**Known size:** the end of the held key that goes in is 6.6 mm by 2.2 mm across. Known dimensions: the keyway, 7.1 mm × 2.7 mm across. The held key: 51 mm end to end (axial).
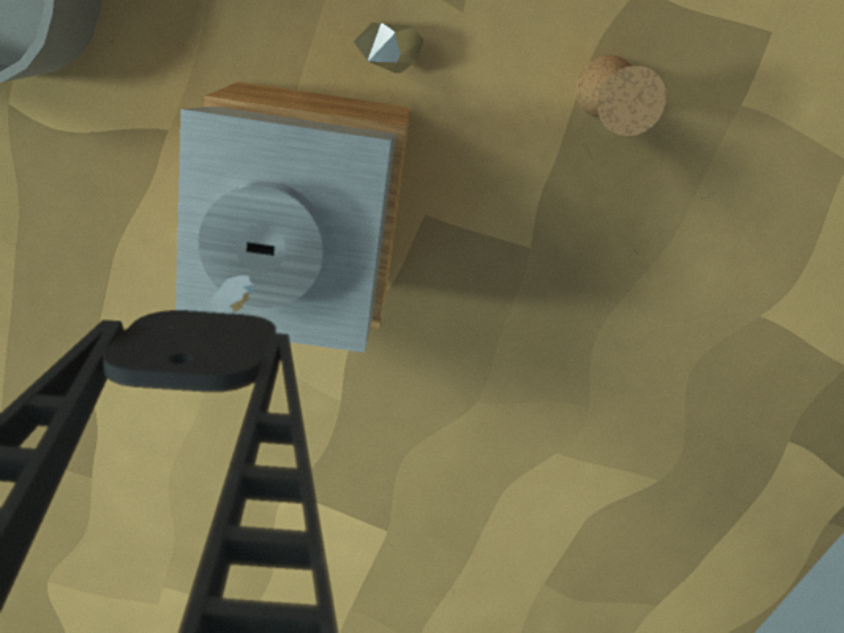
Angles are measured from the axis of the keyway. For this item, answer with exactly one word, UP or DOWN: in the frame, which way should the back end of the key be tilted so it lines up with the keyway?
UP
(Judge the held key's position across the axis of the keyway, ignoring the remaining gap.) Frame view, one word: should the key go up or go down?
up
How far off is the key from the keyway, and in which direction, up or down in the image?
4 mm down
